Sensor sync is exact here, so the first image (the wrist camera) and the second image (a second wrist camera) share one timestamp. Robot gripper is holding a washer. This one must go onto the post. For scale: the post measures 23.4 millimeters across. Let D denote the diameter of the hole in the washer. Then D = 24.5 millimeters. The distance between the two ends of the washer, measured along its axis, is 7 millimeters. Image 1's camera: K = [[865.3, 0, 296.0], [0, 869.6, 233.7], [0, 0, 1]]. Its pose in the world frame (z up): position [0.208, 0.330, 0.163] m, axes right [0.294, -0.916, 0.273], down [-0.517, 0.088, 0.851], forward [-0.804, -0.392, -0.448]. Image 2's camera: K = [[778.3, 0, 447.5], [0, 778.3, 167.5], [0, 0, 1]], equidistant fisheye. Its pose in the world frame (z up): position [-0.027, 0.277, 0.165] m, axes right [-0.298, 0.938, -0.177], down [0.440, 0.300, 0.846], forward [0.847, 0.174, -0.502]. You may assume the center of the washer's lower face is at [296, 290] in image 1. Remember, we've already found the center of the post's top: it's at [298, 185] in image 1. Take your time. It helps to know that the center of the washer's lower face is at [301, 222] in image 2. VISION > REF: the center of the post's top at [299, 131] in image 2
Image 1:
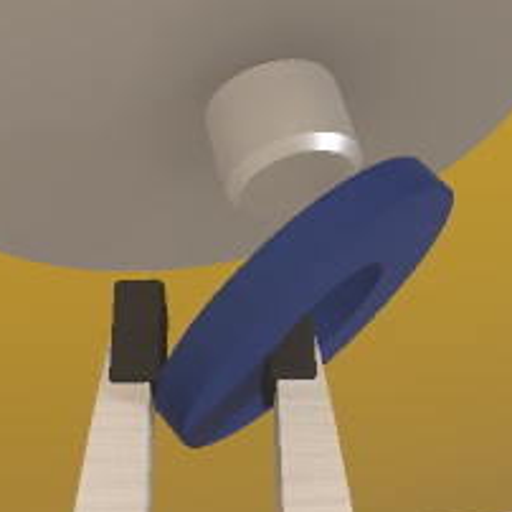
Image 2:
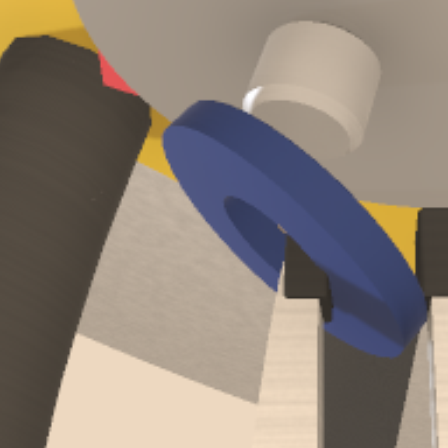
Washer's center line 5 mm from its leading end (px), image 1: [317, 314]
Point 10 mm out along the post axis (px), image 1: [315, 237]
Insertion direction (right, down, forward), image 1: [-0.27, -0.85, 0.45]
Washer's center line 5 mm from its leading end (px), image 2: [281, 242]
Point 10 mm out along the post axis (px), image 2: [284, 177]
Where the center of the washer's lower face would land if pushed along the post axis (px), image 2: [327, 135]
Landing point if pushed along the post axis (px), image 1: [265, 193]

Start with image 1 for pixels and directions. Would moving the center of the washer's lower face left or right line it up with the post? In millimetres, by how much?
Right, 5 mm

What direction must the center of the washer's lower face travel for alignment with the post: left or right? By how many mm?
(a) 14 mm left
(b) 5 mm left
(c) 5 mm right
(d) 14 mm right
c

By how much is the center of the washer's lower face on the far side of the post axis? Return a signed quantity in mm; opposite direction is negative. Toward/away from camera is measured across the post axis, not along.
-1

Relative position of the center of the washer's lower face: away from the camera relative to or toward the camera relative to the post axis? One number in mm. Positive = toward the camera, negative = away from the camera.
1

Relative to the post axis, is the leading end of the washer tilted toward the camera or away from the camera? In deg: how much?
Toward, 7°
